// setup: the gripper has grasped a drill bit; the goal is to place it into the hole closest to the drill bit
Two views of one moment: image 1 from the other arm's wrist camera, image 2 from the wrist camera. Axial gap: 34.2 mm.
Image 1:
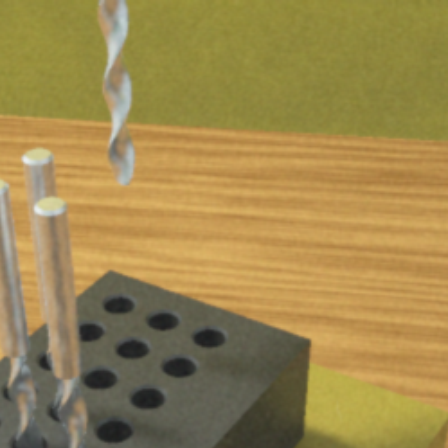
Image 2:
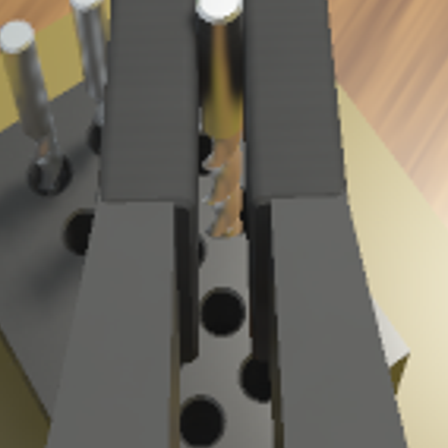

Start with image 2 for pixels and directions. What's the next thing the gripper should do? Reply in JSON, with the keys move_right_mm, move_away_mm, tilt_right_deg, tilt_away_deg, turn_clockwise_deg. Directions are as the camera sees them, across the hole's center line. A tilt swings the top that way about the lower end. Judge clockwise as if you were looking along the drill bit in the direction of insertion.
{"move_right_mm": -0.4, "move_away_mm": -0.1, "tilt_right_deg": 0, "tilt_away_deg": 0, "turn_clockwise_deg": 0}
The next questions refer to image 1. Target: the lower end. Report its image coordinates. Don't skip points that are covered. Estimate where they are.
(122, 179)
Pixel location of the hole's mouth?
(132, 347)
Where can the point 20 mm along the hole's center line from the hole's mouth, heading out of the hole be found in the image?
(127, 254)
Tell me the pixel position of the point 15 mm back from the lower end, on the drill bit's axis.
(117, 91)
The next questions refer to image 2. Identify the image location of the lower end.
(223, 230)
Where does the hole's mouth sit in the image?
(221, 312)
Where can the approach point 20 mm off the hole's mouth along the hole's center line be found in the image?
(221, 267)
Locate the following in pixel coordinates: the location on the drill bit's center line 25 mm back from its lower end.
(222, 155)
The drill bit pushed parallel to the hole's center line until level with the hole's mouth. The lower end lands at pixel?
(224, 311)
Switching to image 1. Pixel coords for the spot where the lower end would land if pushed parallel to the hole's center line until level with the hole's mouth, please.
(131, 346)
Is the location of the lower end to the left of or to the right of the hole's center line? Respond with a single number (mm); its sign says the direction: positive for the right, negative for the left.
-0.2
